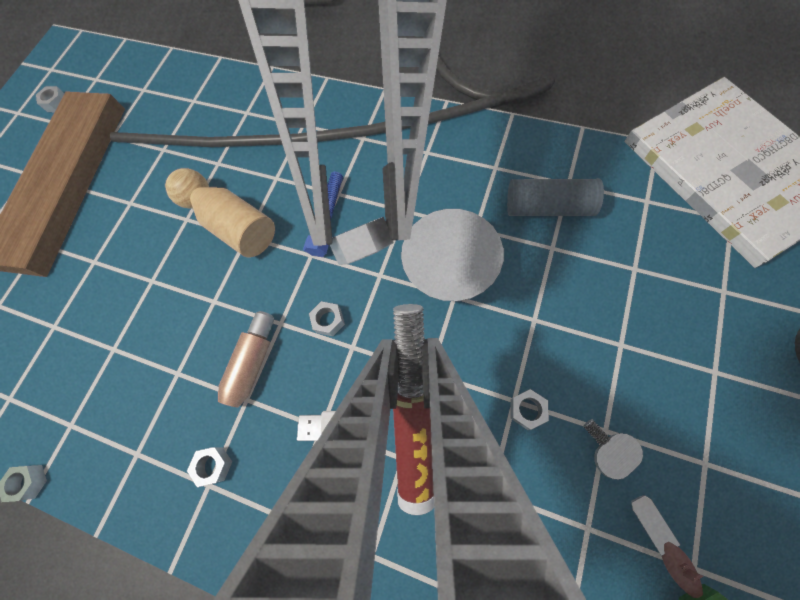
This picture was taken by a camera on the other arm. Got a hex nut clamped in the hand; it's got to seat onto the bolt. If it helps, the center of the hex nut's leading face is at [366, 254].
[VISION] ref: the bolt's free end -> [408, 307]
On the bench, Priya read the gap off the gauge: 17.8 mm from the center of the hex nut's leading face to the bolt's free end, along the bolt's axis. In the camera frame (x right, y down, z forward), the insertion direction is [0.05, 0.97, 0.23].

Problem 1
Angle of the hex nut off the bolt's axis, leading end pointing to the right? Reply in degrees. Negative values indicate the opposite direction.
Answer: 19

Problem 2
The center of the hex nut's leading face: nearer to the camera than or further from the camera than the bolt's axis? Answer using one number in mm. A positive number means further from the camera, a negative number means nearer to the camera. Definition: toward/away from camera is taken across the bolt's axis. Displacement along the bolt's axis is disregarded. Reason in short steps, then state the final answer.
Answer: Leading end at [366, 254], bolt at [408, 307]
Gap along the axis ≈ 17.8 mm
Pushed straight on, it lands at [370, 310]
Its miss has a component of 1.0 px nearer to the camera
Scale that way ≈ 0.78 px/mm
Offset = 1.0 / 0.78 = 1.3 mm
So: -1.3
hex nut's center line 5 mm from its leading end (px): [359, 239]
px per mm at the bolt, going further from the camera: 0.8
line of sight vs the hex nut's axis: 86 degrees
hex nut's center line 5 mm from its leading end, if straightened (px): [365, 237]
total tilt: 19 degrees
